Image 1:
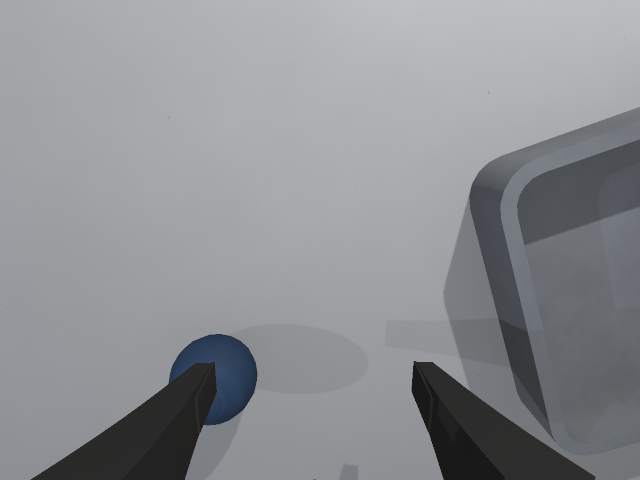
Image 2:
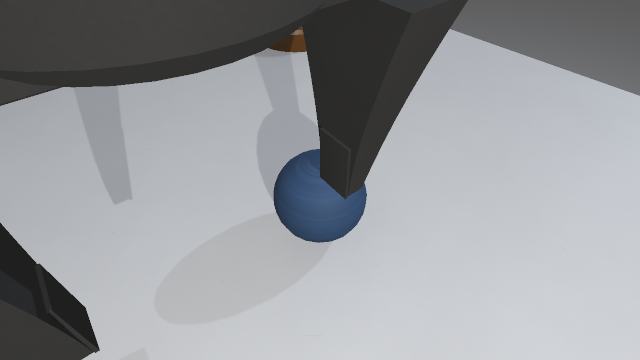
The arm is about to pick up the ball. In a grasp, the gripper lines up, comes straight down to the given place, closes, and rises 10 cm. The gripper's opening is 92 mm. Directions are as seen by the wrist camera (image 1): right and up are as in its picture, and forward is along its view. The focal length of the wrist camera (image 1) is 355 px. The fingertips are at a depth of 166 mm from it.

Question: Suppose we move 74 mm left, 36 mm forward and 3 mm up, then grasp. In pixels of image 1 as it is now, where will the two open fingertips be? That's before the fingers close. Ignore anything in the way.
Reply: [105, 347] and [267, 346]

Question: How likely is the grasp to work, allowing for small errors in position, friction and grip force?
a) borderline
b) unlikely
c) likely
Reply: a
